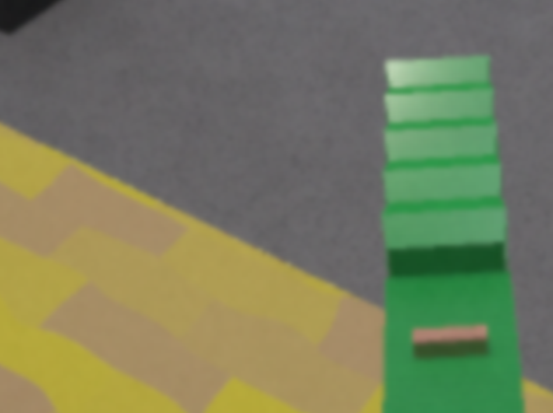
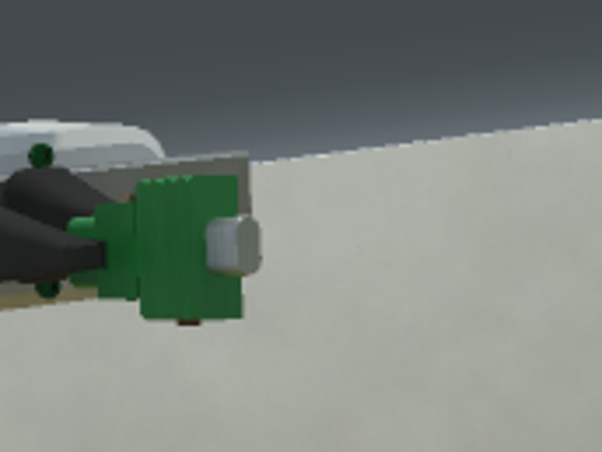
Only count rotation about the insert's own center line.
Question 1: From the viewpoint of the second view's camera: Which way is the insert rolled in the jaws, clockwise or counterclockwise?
clockwise
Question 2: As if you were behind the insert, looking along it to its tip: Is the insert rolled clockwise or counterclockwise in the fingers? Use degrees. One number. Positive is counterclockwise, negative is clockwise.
4
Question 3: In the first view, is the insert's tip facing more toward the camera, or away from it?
away
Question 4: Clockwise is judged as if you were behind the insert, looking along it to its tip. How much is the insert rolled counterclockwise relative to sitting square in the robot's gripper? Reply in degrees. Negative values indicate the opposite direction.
4
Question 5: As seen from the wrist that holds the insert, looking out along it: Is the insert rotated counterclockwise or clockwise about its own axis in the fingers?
counterclockwise
